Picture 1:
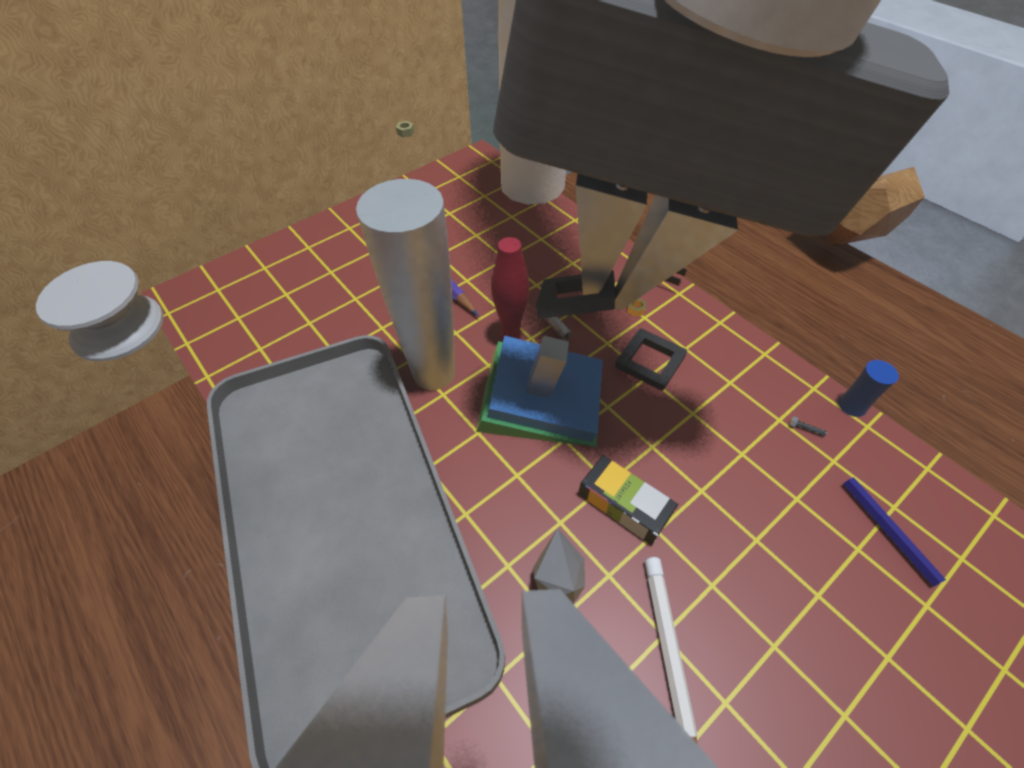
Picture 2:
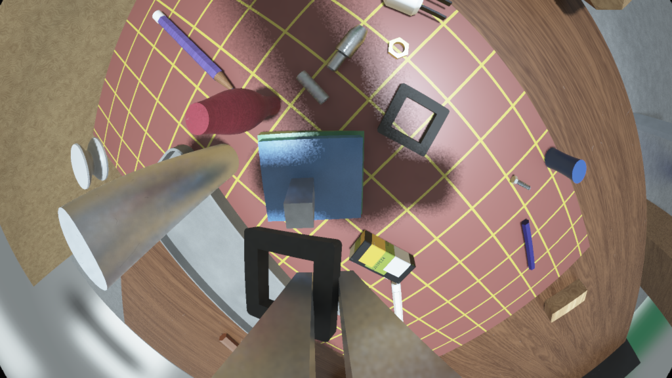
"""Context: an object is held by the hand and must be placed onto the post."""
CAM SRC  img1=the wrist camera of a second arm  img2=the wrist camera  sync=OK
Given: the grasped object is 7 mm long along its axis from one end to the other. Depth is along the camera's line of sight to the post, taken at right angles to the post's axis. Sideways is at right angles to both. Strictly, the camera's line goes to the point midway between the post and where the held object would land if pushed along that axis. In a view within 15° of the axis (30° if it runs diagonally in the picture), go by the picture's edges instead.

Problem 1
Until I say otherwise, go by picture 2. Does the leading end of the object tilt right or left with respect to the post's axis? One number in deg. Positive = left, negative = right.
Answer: -29

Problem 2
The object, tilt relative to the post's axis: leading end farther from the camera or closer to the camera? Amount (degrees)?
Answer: 19° farther

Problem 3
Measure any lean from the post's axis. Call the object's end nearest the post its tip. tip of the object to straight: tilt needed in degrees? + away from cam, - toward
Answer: -19°

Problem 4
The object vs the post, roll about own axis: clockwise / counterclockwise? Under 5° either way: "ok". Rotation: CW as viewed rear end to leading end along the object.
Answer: ok

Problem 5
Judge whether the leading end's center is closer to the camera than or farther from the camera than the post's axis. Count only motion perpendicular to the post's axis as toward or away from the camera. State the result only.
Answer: Farther

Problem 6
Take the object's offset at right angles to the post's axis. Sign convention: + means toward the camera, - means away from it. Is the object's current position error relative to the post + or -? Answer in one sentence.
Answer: The error is -.
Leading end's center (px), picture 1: (578, 299)
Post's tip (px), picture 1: (555, 348)
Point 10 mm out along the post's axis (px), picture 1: (559, 338)
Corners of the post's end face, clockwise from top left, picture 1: (543, 335), (568, 341), (566, 361), (540, 355)
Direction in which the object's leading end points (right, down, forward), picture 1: [0.20, 0.85, 0.48]
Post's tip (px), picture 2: (298, 216)
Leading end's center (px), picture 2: (293, 280)
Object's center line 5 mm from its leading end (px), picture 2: (286, 284)
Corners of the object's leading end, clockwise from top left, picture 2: (255, 225), (342, 239), (336, 334), (257, 307)
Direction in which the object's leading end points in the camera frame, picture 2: [0.37, 0.04, 0.93]
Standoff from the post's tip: 46.3 mm
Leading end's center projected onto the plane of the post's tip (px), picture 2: (300, 221)
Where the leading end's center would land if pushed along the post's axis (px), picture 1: (555, 353)

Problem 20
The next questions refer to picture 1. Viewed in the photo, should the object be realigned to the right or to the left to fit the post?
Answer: Left

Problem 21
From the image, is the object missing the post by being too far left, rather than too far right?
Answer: No
